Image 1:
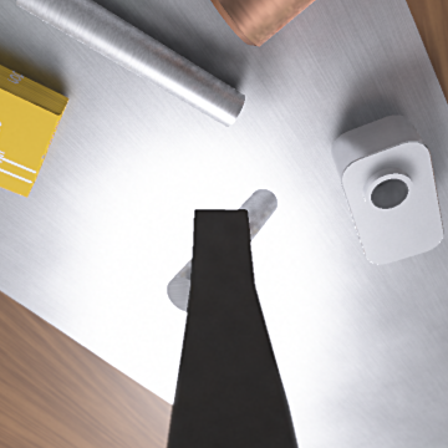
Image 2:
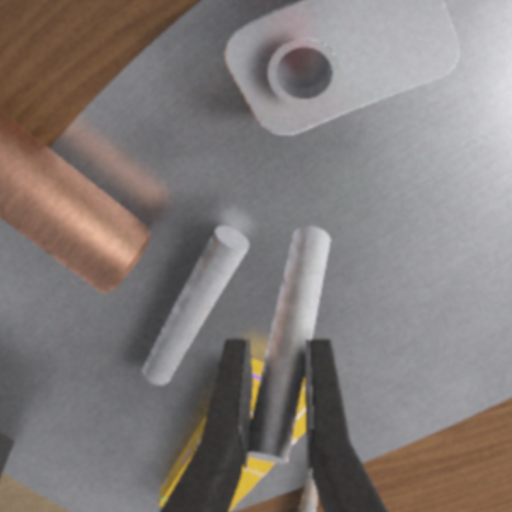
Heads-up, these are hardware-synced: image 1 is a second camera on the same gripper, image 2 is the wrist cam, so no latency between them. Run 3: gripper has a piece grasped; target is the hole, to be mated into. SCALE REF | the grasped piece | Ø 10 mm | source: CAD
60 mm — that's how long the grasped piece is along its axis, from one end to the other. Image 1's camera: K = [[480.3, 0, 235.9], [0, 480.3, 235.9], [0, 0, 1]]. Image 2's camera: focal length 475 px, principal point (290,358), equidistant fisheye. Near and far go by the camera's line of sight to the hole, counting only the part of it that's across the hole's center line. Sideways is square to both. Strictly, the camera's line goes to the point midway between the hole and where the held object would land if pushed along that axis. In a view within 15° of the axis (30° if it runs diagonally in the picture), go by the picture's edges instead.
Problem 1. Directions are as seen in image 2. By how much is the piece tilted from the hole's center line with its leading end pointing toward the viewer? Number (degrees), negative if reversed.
23.8
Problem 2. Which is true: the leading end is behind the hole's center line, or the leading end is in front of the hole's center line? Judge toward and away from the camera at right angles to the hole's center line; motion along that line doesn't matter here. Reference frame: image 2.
Behind
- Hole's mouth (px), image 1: (389,194)
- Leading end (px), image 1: (264,202)
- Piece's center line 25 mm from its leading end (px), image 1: (237,233)
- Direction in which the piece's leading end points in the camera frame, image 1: [0.37, -0.43, 0.82]
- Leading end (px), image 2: (311,237)
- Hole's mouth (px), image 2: (304,73)
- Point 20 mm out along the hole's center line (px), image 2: (307,88)
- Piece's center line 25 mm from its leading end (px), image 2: (294,318)
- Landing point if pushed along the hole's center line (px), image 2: (311,233)
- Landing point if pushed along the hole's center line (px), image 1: (263,197)
